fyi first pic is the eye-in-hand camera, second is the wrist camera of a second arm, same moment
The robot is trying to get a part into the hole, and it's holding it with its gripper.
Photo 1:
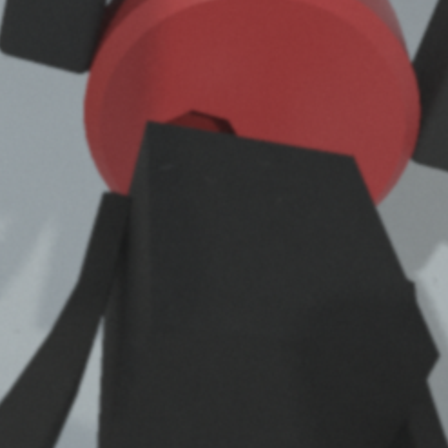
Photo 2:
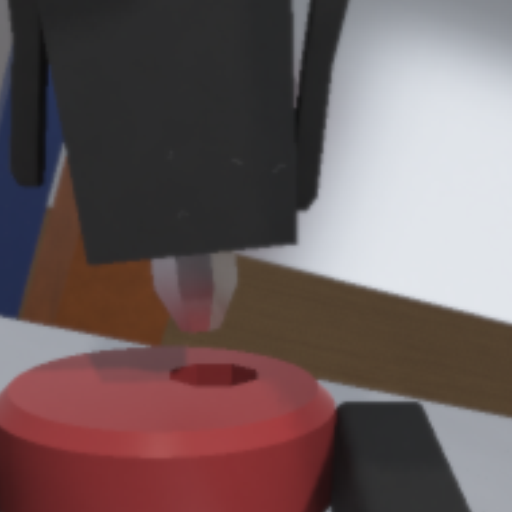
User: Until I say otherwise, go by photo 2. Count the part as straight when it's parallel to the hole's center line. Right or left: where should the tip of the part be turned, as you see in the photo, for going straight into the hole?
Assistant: left
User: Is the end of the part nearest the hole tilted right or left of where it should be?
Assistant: right
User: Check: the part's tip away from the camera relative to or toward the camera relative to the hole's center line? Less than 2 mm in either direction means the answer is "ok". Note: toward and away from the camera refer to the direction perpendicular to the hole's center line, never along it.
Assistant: toward
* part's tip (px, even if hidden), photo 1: (217, 163)
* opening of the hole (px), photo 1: (197, 150)
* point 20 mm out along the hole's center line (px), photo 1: (196, 238)
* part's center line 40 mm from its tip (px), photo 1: (252, 384)
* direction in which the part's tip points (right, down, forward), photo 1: [-0.16, -0.68, 0.72]
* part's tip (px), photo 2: (200, 327)
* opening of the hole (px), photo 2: (213, 374)
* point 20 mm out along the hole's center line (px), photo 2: (213, 234)
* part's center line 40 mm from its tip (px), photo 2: (168, 17)
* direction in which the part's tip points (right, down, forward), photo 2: [0.10, 0.94, 0.32]
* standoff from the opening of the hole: 7.7 mm
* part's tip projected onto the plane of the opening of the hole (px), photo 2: (200, 381)
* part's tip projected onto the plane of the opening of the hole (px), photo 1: (217, 132)
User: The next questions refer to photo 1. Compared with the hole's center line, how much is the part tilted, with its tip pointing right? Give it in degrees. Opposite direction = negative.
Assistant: -5
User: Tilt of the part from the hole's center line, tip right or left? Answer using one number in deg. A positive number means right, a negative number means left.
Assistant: -5
